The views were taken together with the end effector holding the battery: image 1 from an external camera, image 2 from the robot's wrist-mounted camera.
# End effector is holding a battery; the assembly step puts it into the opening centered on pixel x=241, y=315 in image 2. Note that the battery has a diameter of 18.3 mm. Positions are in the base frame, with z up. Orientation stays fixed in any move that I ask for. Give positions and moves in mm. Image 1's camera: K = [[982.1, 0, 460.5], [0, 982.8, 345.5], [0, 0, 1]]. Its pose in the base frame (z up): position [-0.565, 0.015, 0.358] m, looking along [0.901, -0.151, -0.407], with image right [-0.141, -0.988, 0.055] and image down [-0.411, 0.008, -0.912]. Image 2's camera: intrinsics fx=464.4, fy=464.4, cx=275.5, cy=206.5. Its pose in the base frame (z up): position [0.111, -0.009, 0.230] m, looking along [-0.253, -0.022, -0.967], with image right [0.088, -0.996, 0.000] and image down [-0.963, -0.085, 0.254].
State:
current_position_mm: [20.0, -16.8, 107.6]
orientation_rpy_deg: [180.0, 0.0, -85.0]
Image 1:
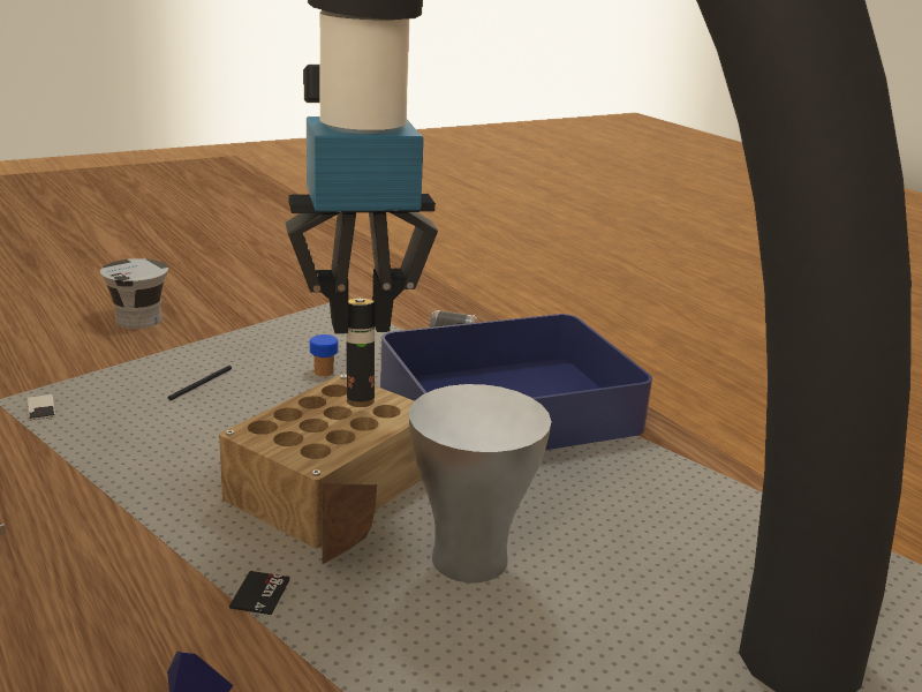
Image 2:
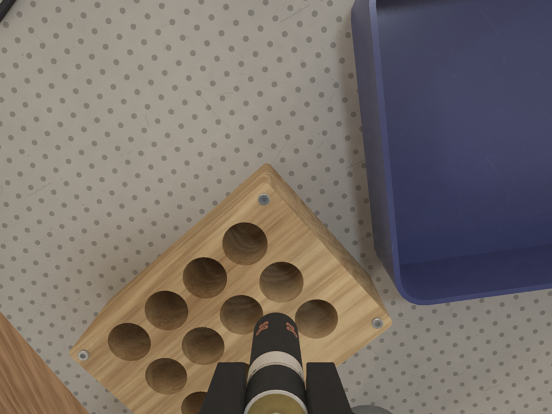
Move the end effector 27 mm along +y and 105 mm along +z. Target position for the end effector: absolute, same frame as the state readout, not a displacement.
[20.0, 10.2, 212.6]
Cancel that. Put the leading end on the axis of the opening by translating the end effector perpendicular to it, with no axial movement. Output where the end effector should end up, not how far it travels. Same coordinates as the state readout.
[21.1, -1.8, 107.6]
